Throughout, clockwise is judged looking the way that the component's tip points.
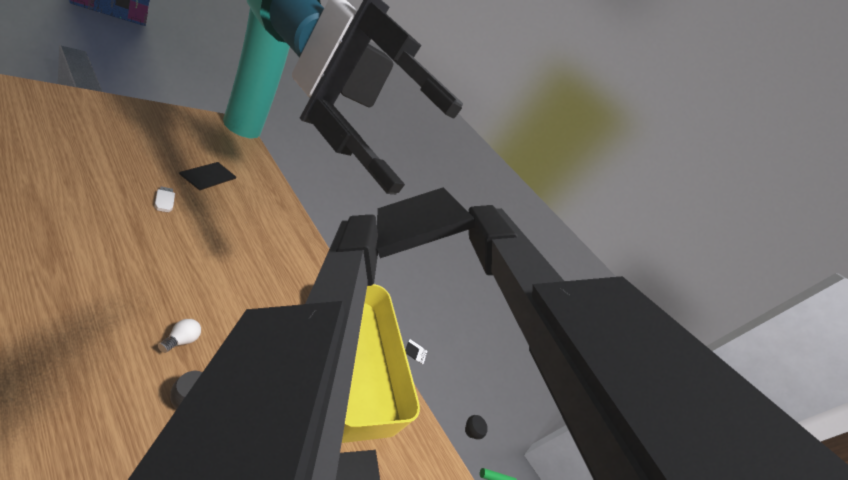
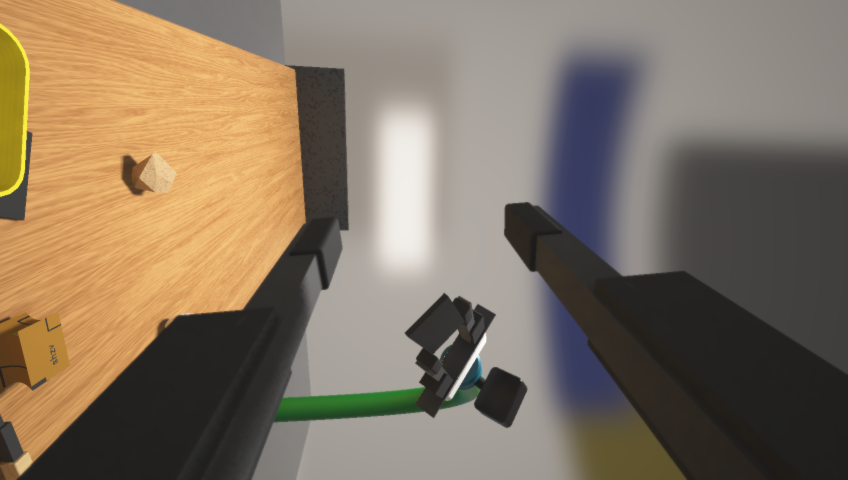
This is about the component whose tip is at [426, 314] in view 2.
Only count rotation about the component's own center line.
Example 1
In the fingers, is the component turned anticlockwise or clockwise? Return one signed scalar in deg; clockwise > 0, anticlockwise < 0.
-13
